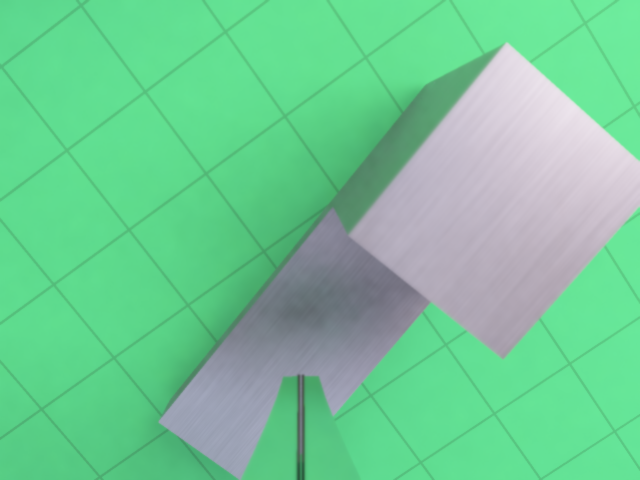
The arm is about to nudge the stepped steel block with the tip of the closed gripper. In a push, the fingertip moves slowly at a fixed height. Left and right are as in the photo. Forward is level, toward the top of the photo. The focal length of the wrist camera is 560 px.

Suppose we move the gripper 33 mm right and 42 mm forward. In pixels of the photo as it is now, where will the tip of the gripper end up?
(445, 218)

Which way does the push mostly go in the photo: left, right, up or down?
up

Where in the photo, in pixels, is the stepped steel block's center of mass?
(403, 245)

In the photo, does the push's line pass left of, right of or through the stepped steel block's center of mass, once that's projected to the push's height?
Through it

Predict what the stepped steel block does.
It slides along with almost no turn.
